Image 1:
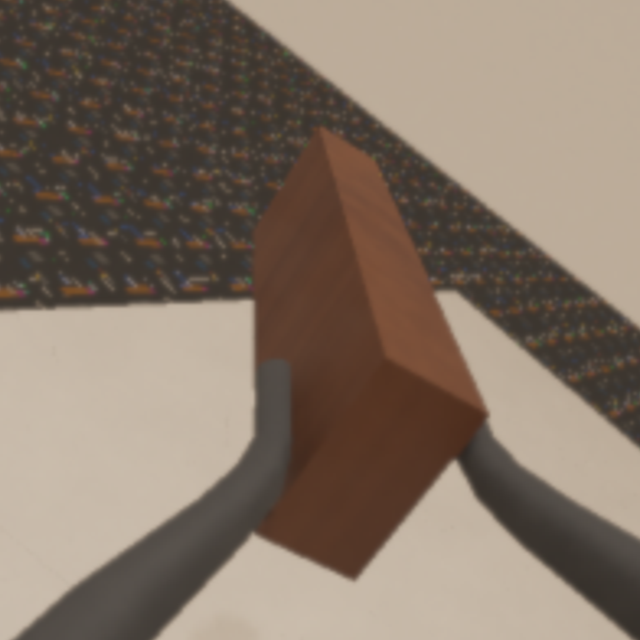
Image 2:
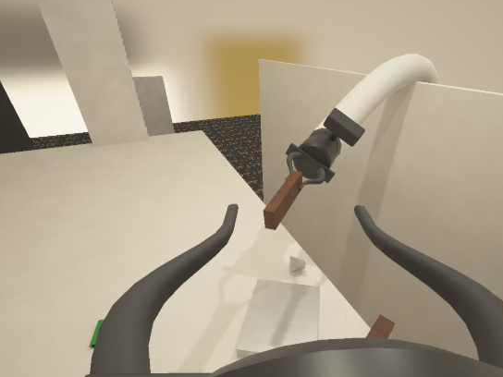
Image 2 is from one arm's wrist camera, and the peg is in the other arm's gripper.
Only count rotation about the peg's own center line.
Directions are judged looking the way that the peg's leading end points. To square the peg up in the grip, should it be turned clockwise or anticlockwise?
anticlockwise

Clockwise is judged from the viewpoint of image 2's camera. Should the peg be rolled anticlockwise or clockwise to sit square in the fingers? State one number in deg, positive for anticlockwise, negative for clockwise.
-31

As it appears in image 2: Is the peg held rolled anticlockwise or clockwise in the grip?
anticlockwise
